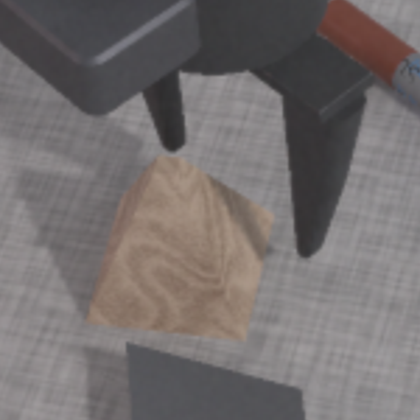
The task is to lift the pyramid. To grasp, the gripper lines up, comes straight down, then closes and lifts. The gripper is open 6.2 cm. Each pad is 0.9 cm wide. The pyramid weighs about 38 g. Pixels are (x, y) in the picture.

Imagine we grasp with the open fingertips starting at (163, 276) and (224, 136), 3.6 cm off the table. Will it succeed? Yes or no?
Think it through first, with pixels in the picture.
Way in: clear.
The fingers overlap it by 1.9 cm from their tips.
Width at the pads: 2.4 cm
Once gripped, the pads press on it about 25° from head-on.
Weight: about 38 g
Center of mass: (177, 239), 0.7 cm horizontally from the middle of where it's gripped
The pads can hold that.
Answer: Yes
